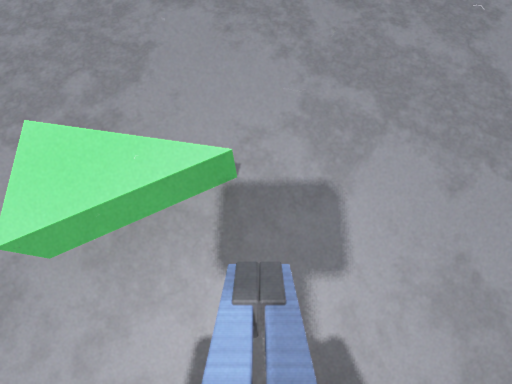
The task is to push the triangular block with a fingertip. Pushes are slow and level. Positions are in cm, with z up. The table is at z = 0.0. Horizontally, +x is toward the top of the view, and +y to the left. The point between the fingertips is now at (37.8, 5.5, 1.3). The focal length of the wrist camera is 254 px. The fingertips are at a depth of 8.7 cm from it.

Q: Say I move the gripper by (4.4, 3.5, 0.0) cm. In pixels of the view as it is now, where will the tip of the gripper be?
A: (171, 165)

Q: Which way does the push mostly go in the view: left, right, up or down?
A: up

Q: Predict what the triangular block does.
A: It slides, and turns counterclockwise by about 25° (seen from above).

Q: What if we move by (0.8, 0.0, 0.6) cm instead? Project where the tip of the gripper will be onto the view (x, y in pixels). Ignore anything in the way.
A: (258, 250)
